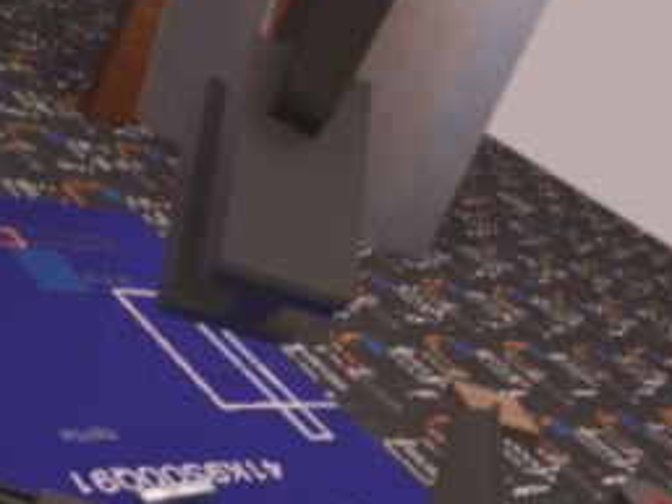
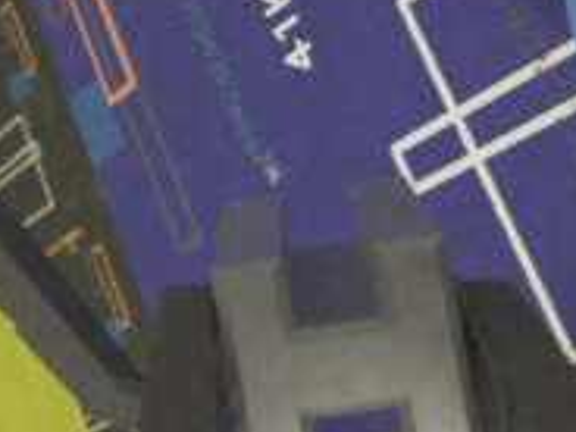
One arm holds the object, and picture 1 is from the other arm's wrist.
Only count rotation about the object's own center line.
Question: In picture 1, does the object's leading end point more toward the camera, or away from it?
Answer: Toward
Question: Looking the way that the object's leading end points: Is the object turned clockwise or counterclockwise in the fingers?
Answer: Counterclockwise
